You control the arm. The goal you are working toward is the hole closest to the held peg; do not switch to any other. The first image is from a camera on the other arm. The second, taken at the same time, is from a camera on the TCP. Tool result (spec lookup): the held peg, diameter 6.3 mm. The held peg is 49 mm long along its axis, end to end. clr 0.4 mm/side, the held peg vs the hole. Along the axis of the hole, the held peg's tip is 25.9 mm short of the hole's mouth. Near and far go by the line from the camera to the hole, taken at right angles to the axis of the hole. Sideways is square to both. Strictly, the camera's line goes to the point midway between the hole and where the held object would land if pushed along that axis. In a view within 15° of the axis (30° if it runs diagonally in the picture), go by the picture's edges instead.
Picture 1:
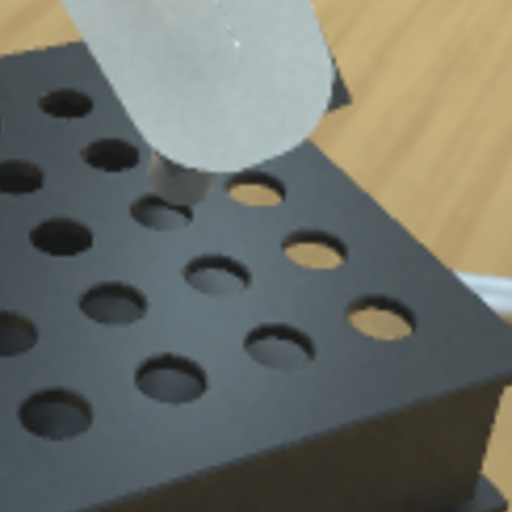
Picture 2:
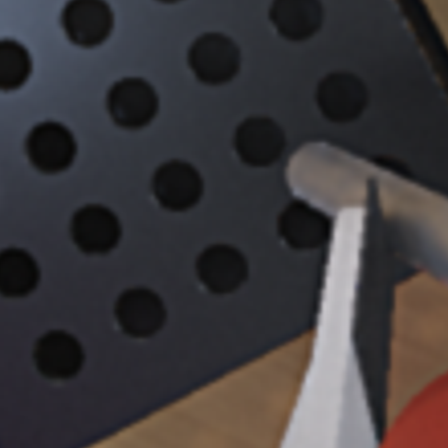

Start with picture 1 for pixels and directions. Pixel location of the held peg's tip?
(181, 174)

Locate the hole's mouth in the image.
(171, 378)

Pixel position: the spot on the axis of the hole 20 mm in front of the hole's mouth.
(188, 218)

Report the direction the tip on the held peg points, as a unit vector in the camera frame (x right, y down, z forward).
[-0.08, 0.39, 0.92]

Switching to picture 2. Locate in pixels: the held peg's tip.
(314, 170)

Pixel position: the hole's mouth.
(341, 98)

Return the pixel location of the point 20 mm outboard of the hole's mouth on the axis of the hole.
(312, 143)

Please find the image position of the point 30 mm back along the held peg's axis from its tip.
(442, 238)

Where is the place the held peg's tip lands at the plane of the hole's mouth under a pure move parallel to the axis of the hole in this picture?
(351, 107)

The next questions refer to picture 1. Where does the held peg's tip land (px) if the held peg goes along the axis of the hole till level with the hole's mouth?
(158, 386)

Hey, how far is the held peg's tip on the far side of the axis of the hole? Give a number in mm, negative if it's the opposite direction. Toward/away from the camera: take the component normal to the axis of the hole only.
-1.4

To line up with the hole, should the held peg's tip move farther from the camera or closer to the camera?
Farther

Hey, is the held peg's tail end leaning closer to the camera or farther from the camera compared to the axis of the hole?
Closer

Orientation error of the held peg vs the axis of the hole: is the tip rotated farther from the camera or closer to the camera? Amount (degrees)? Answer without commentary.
Farther, 32 degrees
